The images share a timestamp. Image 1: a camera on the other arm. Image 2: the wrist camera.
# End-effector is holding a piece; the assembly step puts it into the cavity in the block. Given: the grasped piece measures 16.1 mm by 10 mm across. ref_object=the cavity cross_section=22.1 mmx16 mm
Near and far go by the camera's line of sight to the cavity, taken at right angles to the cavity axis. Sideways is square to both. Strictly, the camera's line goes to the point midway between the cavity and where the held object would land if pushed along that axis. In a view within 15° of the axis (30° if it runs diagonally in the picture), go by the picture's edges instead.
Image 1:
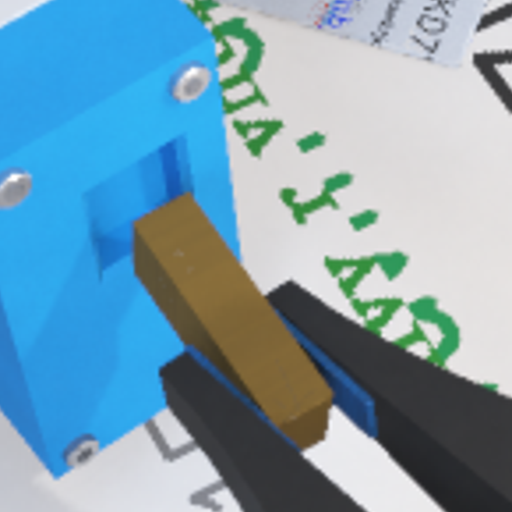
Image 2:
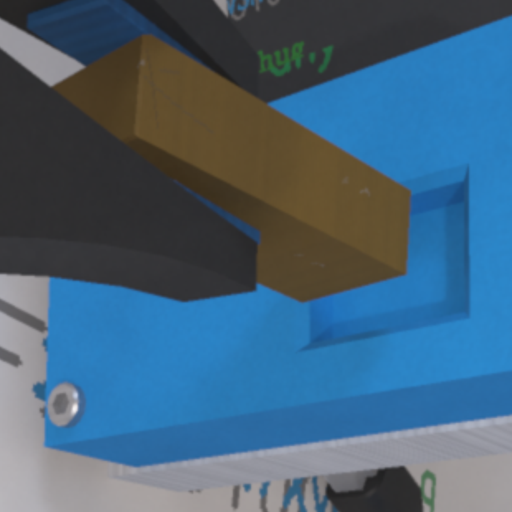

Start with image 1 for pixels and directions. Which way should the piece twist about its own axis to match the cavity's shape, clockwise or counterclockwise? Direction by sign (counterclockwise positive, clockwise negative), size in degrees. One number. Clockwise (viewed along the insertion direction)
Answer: +1
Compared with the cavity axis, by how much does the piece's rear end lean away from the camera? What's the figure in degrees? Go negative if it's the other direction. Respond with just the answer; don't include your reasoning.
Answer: +6
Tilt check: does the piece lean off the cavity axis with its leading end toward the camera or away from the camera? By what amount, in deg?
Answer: toward, 6°
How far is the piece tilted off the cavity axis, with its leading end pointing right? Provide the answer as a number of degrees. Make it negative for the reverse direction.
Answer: +5
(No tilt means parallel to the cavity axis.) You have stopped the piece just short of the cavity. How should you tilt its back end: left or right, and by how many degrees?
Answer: Right, 5°
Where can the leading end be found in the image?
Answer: (160, 231)
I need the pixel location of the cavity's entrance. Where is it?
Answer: (142, 210)
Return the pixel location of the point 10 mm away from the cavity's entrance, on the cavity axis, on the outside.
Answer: (179, 253)
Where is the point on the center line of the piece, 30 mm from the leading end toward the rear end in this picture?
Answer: (267, 383)
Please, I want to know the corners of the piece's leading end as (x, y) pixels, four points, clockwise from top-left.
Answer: (130, 221), (188, 190), (187, 241), (132, 271)
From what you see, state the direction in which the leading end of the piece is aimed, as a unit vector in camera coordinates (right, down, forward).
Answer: [-0.58, -0.77, 0.29]
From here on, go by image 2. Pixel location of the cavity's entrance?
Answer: (377, 261)
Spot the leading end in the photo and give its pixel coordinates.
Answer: (356, 249)
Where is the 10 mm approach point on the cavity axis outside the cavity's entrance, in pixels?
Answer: (332, 235)
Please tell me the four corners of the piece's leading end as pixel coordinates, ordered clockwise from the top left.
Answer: (308, 226), (412, 191), (408, 275), (303, 303)
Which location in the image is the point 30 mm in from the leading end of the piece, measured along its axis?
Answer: (163, 150)
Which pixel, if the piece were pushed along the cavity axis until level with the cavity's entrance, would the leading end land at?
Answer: (377, 261)
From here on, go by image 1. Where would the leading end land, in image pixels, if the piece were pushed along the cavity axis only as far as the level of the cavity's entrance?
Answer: (142, 210)
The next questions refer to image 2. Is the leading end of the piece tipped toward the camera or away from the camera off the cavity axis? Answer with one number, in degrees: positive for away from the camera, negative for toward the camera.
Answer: -8
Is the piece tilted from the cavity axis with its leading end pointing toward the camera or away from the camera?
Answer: toward
